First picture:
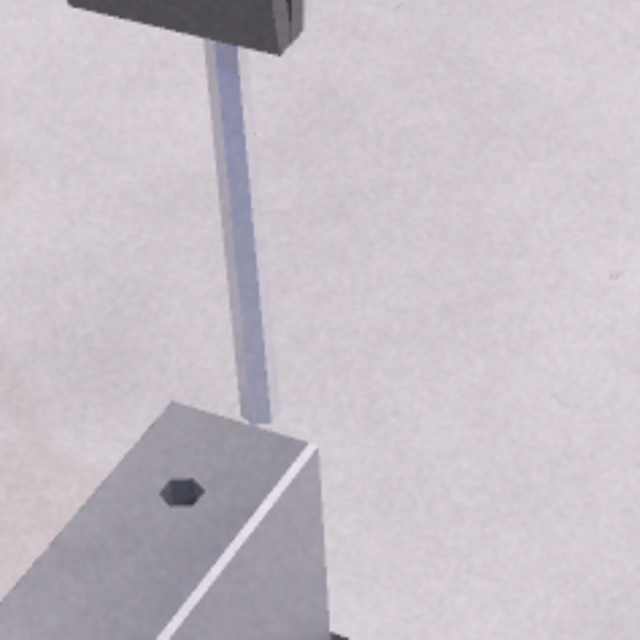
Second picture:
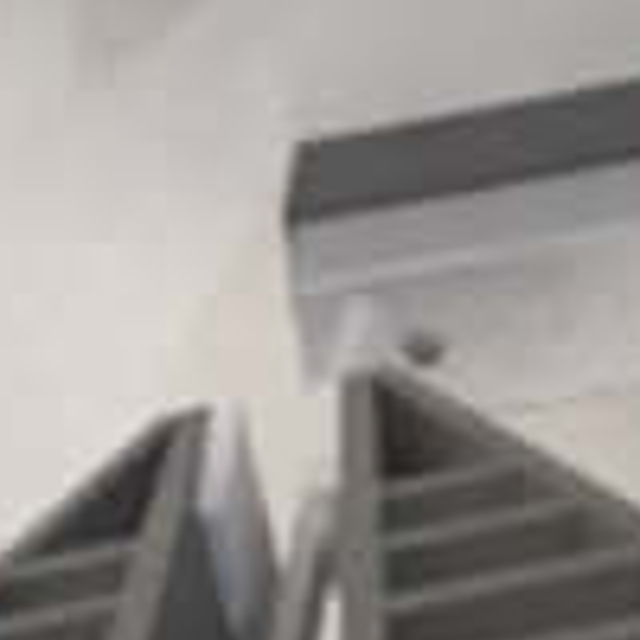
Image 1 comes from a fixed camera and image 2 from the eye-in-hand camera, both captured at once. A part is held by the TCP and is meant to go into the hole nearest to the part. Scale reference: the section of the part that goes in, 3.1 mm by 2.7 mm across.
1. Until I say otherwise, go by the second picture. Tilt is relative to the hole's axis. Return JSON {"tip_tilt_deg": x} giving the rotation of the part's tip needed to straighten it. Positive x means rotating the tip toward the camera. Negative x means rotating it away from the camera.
{"tip_tilt_deg": -4}
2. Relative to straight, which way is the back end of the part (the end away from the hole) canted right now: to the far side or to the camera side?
Far side
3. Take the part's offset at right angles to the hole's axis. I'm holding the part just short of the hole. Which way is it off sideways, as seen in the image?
Left.
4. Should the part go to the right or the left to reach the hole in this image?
The right
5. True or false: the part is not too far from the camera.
True
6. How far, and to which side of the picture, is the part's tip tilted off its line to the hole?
4° to the right
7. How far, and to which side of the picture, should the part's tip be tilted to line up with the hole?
4° to the left
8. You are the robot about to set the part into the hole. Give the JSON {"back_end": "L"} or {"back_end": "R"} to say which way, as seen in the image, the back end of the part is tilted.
{"back_end": "L"}
